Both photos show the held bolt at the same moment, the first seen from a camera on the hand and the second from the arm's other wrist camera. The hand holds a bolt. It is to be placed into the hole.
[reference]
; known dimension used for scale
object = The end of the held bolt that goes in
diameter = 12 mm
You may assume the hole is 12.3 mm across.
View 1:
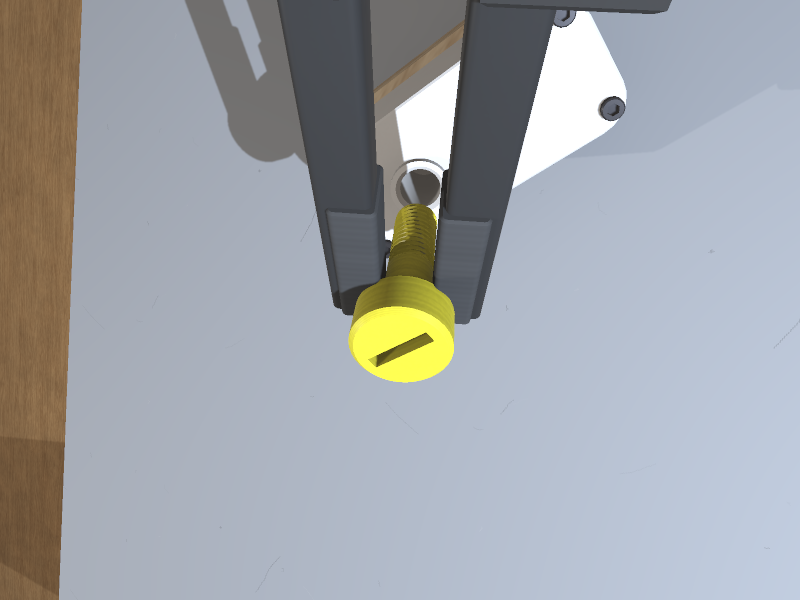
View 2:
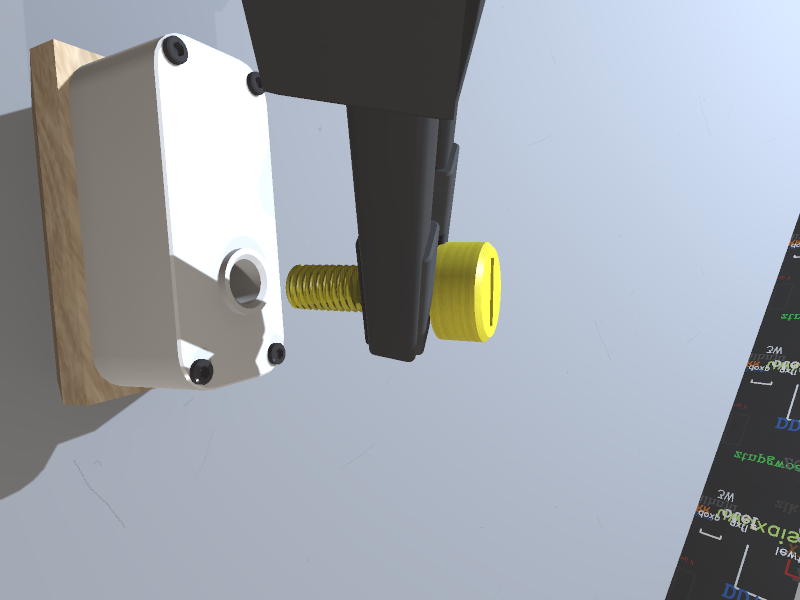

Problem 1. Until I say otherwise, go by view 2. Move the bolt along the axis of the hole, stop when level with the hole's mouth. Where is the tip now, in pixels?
(256, 289)
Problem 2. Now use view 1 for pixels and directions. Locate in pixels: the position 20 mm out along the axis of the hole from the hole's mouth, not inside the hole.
(416, 219)
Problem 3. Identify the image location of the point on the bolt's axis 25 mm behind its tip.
(409, 274)
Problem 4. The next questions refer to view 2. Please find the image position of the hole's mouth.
(249, 281)
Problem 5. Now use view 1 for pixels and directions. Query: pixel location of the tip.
(416, 220)
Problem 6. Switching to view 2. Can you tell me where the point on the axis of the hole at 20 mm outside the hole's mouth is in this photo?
(309, 277)
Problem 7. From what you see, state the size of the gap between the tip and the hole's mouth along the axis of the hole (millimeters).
14
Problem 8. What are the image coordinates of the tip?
(297, 286)
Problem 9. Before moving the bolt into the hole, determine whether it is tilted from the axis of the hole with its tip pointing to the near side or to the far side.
Near side
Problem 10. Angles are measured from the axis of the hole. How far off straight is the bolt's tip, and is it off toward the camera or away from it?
4.7°, toward the camera
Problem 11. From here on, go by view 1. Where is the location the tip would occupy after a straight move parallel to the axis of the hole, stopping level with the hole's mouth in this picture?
(418, 200)
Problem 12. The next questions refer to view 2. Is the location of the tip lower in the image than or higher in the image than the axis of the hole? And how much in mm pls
2 mm lower
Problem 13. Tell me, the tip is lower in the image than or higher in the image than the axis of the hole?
Lower
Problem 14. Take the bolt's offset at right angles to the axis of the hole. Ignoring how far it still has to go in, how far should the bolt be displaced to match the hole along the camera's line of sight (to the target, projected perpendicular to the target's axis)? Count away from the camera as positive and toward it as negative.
-3 mm
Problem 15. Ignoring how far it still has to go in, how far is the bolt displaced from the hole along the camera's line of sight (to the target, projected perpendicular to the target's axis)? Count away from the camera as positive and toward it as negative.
+3 mm
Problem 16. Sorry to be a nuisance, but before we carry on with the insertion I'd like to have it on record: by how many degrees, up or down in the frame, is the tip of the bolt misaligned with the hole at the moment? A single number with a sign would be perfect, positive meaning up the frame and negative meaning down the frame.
+4.3°
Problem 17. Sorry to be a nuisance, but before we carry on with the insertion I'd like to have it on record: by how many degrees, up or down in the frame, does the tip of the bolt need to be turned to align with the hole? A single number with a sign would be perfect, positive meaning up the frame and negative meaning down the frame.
-4.3°
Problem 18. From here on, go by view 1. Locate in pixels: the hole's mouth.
(420, 190)
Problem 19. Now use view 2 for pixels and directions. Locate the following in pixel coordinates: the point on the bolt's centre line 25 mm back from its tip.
(384, 289)
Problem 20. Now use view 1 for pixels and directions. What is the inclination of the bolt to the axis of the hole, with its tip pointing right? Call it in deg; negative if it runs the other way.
0.1
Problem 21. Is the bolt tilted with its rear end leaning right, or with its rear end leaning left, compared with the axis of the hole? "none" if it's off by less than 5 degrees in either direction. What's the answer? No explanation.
none
